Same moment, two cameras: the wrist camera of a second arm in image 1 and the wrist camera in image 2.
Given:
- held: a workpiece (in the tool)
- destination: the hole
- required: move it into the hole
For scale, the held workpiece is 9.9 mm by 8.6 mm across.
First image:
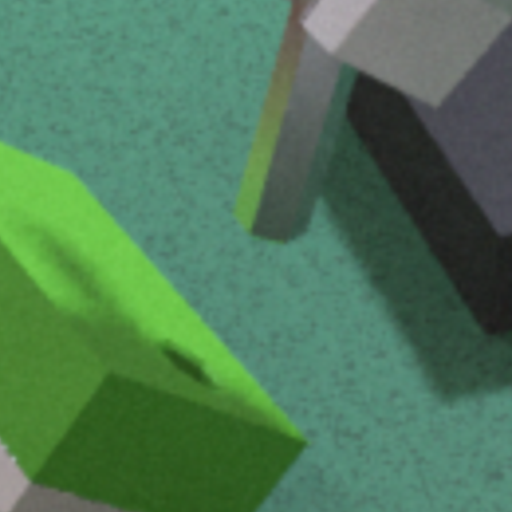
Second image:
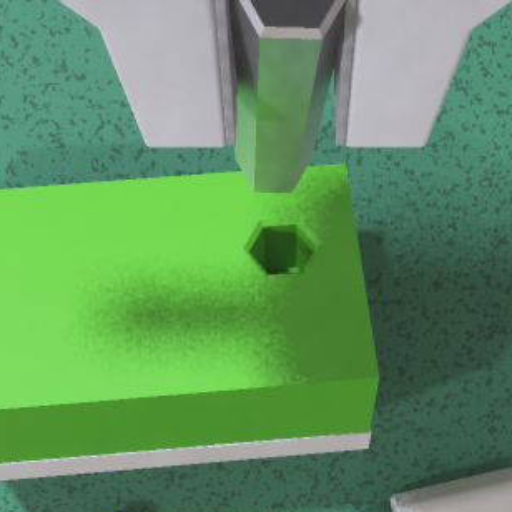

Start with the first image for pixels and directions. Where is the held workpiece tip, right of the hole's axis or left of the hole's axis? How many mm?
left, 2.6 mm
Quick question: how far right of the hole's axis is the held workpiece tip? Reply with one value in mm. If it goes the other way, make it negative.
-2.6
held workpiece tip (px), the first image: (269, 226)
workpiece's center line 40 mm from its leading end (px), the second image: (287, 27)
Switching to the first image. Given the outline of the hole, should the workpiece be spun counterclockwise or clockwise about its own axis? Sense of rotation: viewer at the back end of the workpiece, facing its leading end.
counterclockwise
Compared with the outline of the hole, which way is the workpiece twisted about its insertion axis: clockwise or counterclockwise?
It's twisted clockwise.
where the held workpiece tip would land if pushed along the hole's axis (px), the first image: (175, 355)
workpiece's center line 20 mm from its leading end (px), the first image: (309, 89)
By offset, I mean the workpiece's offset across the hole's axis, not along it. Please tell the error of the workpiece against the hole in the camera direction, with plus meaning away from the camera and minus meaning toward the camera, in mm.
-0.8 mm
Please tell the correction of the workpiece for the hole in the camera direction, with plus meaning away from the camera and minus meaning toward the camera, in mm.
+0.8 mm
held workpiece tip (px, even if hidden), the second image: (273, 160)
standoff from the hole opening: 21.1 mm
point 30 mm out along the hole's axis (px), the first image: (326, 180)
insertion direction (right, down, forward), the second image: [0.00, 0.42, 0.91]
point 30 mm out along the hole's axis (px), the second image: (281, 94)
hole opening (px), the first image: (192, 365)
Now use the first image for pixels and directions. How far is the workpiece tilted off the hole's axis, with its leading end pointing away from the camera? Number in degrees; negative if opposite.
20
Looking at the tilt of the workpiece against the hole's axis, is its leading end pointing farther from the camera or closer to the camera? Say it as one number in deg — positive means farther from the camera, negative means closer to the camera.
20
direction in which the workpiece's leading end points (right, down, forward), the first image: [-0.18, 0.75, 0.64]
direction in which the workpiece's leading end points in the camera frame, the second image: [-0.04, -0.02, 1.00]
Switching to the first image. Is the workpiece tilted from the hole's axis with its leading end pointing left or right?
right
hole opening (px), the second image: (282, 245)
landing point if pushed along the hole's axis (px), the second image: (275, 258)
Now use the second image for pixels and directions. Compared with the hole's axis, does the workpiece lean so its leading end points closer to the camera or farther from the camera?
farther
